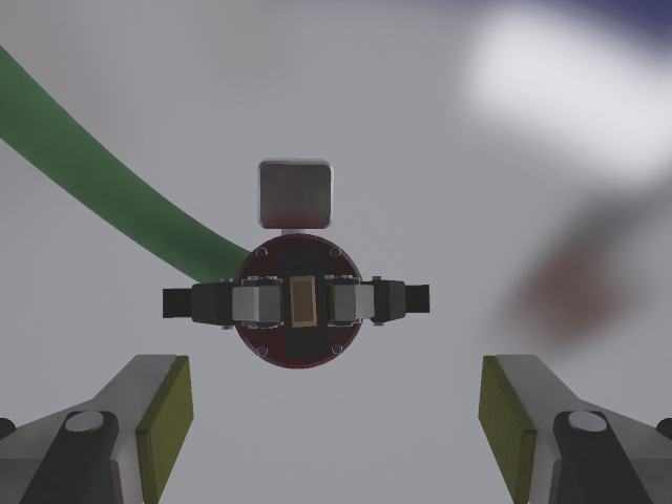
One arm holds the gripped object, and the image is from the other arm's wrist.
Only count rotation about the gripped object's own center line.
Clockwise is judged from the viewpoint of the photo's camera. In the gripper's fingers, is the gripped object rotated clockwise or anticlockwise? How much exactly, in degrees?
2° anticlockwise
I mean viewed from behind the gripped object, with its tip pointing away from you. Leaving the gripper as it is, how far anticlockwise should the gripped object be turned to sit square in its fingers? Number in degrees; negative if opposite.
2
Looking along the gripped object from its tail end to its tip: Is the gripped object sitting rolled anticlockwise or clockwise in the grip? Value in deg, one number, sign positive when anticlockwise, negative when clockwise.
-2
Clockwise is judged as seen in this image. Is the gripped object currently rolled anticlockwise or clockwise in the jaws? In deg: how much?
2° anticlockwise
